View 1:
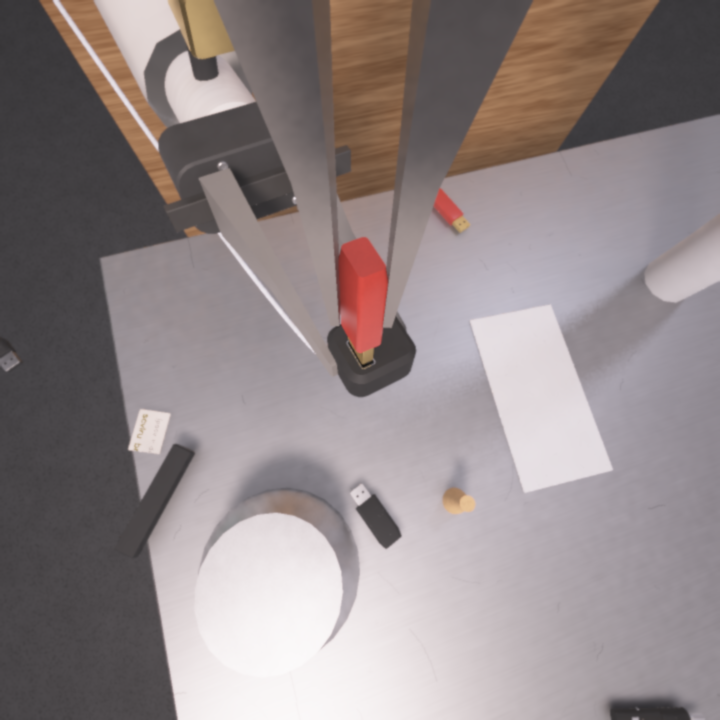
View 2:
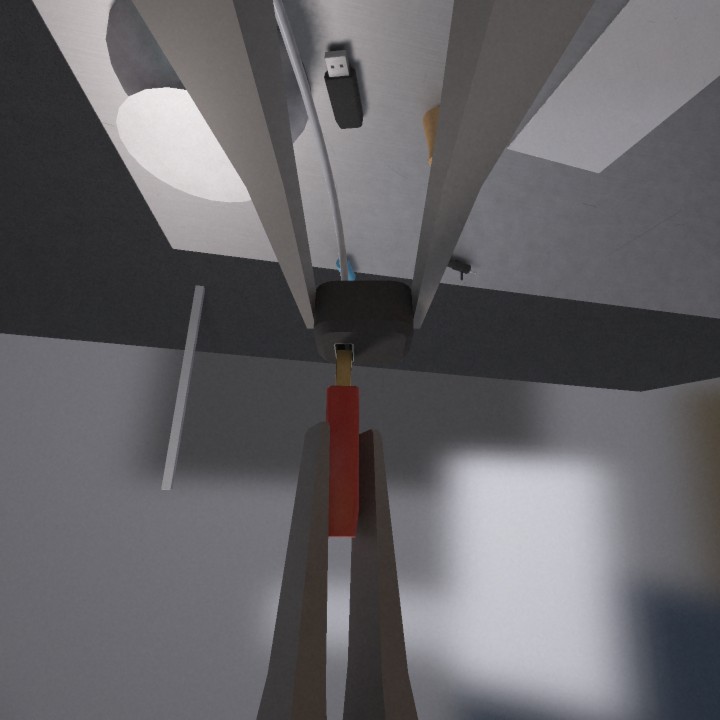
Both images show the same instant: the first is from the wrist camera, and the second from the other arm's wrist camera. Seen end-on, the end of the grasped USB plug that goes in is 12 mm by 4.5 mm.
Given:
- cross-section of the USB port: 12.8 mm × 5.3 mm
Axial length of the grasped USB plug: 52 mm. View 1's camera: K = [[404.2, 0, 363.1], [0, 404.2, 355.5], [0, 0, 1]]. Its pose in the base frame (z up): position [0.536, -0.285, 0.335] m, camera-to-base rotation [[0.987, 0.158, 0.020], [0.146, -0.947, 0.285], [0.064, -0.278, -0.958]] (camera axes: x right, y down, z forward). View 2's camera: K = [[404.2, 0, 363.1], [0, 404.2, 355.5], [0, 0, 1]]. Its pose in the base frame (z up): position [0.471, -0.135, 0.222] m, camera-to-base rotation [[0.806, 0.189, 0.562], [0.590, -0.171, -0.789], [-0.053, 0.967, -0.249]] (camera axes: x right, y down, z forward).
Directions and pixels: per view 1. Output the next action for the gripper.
It's lined up and straight, so guide it straight in.

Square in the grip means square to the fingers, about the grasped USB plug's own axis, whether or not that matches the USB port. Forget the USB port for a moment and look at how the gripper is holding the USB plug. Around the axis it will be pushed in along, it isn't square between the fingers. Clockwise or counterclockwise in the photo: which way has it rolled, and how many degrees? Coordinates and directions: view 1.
counterclockwise, 28.2 degrees
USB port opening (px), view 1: (360, 352)
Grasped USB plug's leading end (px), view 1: (360, 349)
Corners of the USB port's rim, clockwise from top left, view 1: (346, 342), (358, 336), (375, 362), (362, 368)
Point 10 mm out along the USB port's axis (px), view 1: (361, 339)
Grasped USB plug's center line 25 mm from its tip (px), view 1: (361, 312)
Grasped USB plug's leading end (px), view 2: (344, 357)
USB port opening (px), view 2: (344, 352)
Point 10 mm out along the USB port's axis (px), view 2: (343, 382)
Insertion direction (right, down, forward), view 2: [0.00, -0.91, 0.42]
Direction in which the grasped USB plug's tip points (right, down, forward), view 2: [0.00, -0.91, 0.42]
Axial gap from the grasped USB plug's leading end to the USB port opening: 1.9 mm
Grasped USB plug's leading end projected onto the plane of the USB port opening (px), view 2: (344, 352)
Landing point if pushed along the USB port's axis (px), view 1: (360, 351)
